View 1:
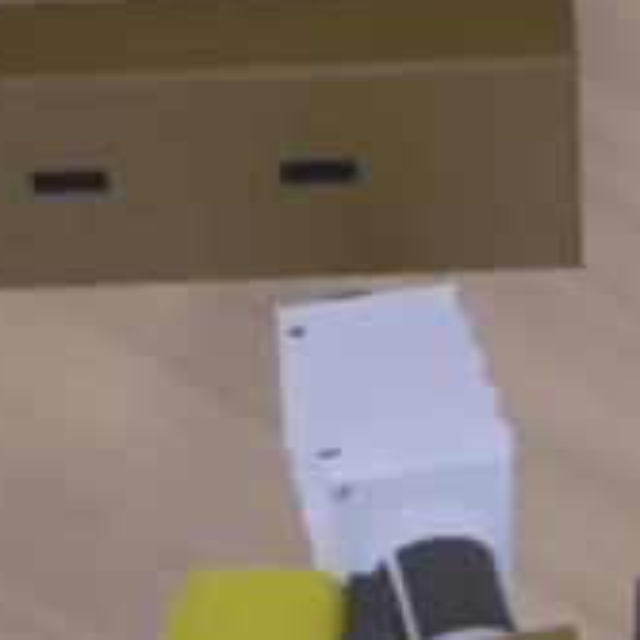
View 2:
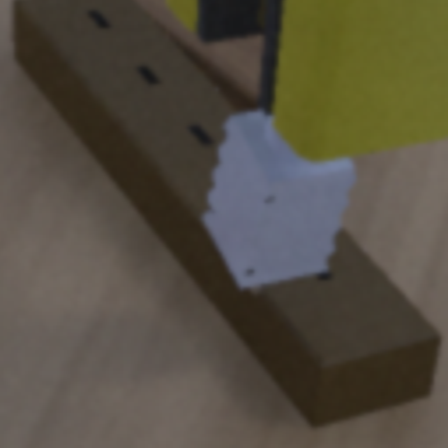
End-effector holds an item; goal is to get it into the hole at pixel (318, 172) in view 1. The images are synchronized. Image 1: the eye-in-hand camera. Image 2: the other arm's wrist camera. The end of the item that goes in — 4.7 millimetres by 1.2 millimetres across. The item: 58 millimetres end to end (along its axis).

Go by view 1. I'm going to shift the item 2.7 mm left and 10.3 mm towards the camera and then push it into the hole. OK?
Not yet. Tilt the item's back end 13 deg left and 2 deg away from the camera, pivoting on its leading end. Twist it 2 deg counterclockwise, as seen from its back end. Then make that move, and push it straight in.
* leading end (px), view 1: (347, 296)
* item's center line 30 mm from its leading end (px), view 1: (436, 582)
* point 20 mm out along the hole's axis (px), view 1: (301, 354)
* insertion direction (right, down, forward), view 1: [-0.01, -0.53, 0.84]
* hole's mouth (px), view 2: (317, 268)
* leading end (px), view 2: (252, 288)
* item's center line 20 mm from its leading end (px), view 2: (283, 177)
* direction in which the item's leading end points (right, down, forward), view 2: [-0.20, 0.51, 0.84]
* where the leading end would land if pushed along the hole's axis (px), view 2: (252, 290)
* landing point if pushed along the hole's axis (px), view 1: (347, 292)
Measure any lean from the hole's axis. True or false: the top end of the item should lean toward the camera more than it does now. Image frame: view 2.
False
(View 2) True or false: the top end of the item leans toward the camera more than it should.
True
